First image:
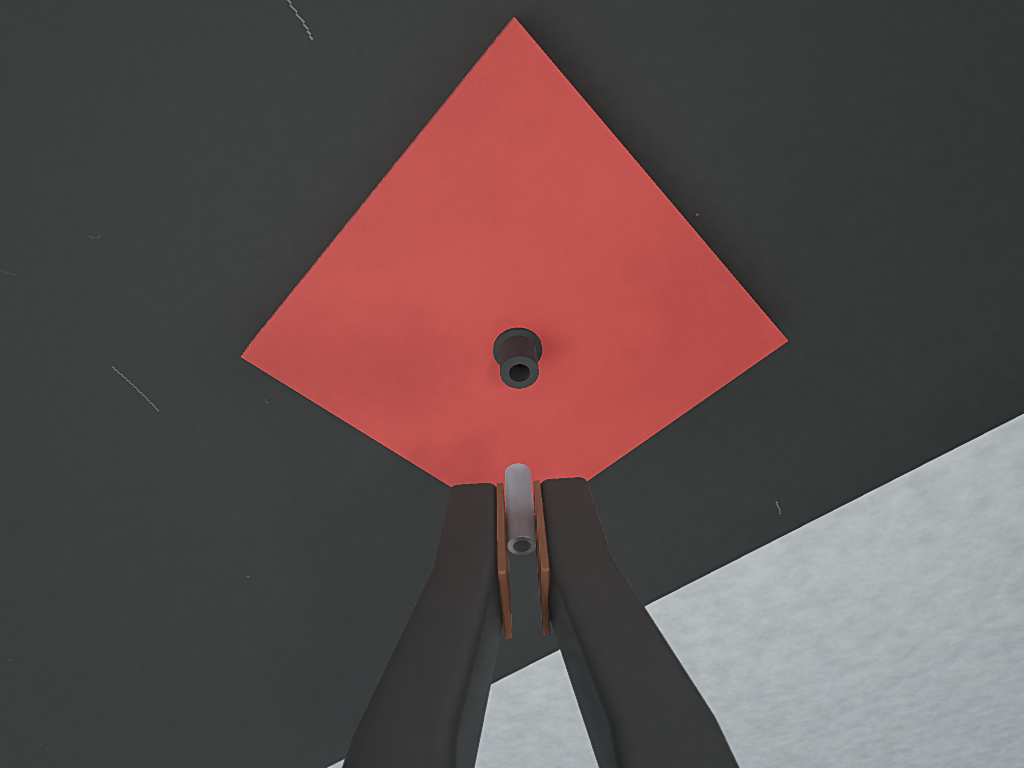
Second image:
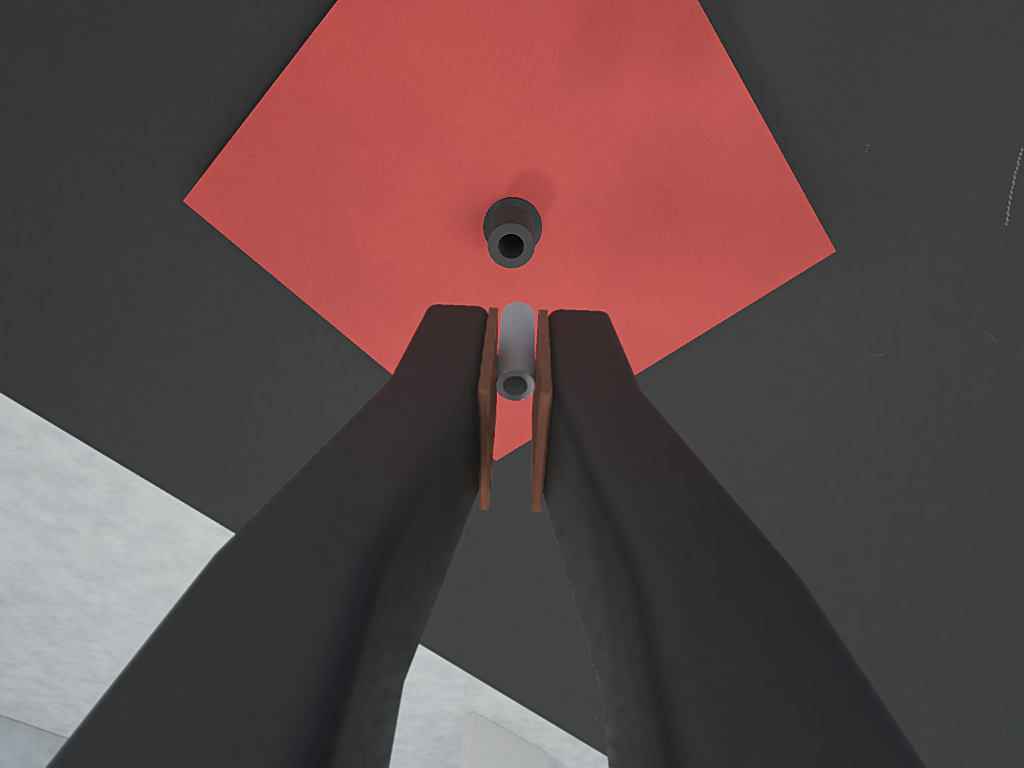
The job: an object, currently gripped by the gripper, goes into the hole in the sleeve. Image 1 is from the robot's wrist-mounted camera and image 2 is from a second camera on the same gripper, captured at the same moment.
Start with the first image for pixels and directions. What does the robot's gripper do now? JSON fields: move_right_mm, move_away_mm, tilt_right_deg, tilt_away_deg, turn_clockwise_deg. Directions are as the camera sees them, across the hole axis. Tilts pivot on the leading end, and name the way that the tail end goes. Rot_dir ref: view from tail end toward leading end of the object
{"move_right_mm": 2.4, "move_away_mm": -2.4, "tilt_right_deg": 0, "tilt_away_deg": 0, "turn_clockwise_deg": 0}
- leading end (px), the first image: [517, 472]
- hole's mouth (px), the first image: [519, 373]
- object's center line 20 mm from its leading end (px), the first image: [521, 540]
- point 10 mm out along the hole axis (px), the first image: [521, 392]
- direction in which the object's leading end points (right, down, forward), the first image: [-0.03, -0.58, 0.81]
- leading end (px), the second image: [518, 316]
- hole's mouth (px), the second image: [511, 246]
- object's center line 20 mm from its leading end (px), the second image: [515, 379]
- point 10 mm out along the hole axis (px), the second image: [509, 263]
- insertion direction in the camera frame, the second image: [0.03, -0.60, 0.80]
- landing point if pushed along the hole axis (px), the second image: [521, 237]
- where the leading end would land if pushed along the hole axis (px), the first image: [511, 380]
